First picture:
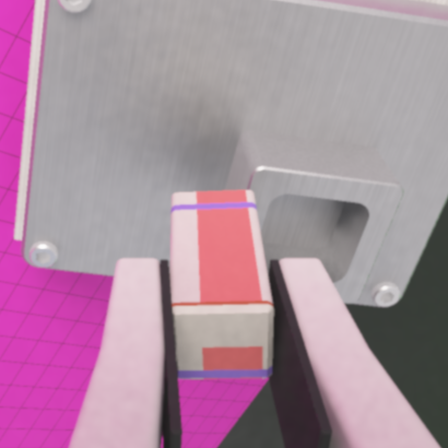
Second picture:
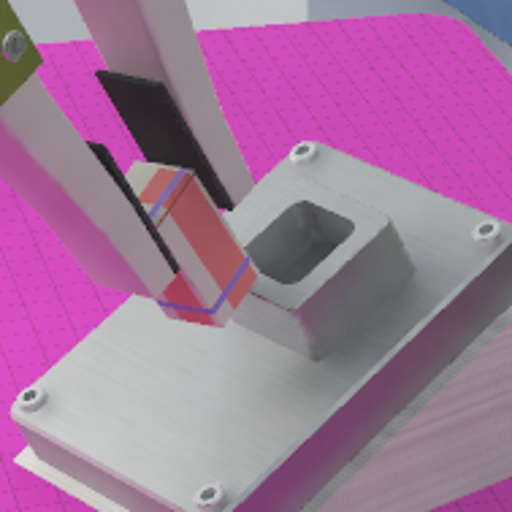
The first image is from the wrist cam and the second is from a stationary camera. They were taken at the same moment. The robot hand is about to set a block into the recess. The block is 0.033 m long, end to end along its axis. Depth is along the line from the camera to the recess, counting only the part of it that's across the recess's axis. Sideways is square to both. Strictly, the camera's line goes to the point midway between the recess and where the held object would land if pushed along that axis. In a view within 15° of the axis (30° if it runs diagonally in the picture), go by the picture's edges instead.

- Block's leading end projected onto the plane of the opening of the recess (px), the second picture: (218, 302)
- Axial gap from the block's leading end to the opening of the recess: 1.7 mm
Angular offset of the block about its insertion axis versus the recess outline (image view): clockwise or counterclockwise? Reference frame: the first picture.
counterclockwise
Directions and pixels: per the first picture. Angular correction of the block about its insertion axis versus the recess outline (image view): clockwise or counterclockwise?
clockwise
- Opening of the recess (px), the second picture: (296, 242)
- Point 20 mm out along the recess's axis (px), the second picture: (259, 174)
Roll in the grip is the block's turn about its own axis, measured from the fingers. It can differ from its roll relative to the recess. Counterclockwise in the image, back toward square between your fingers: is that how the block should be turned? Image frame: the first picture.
No
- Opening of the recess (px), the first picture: (309, 240)
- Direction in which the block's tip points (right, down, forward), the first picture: [0.06, -0.51, 0.86]
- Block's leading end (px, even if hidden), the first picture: (213, 222)
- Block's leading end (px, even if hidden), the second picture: (214, 296)
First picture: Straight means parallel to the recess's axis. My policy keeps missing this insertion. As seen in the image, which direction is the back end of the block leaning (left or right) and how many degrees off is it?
Left, 4 degrees
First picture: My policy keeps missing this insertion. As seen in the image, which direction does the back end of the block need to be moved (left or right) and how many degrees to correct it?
Right, 4 degrees
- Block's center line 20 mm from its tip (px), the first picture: (218, 289)
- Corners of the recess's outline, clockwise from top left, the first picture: (273, 191), (374, 204), (342, 285), (247, 274)
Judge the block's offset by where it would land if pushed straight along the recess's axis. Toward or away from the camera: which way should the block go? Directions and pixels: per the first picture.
Away from the camera
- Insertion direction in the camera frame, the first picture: [-0.01, -0.50, 0.87]
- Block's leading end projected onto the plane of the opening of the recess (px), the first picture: (212, 217)
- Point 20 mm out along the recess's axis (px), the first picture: (335, 307)
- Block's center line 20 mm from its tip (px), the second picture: (172, 234)
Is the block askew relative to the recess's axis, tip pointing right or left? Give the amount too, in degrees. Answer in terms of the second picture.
3 degrees right
